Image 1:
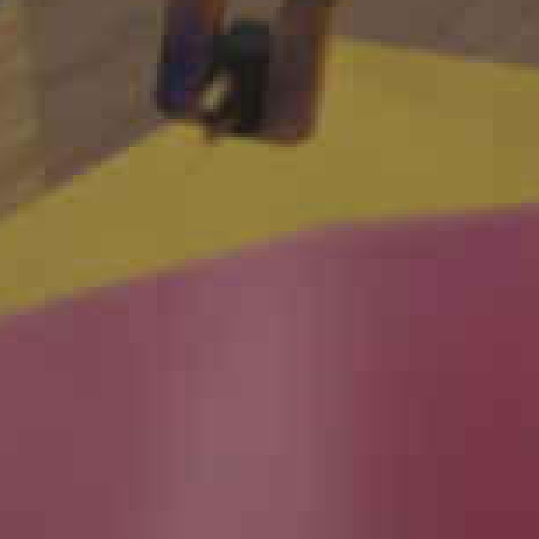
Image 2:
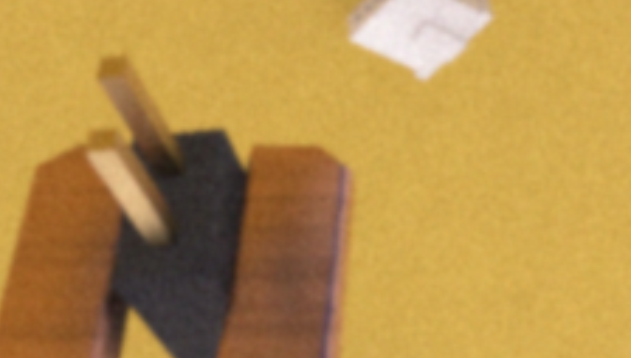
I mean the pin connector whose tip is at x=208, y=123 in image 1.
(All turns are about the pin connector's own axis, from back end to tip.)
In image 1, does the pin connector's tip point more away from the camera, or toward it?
Toward

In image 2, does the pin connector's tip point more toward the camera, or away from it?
Toward

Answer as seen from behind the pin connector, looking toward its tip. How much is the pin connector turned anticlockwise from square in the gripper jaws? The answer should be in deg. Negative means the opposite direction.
-5

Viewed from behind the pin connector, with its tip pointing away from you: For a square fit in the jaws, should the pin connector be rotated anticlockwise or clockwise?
Anticlockwise

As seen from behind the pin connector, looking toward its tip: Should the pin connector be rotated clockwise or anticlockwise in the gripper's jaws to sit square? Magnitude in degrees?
5 degrees anticlockwise

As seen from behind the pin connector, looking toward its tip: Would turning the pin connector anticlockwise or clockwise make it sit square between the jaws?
Anticlockwise
